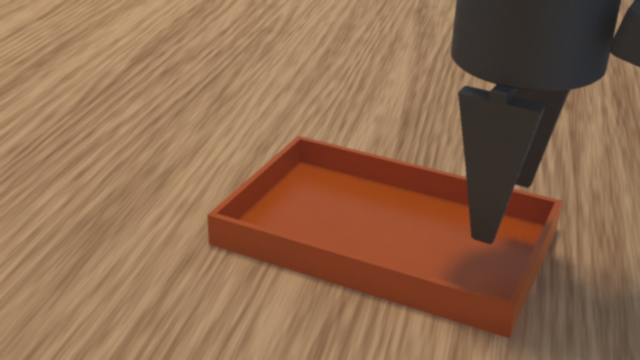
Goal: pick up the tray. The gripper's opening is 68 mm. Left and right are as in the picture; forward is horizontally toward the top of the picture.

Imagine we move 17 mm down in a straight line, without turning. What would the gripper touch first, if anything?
Nothing
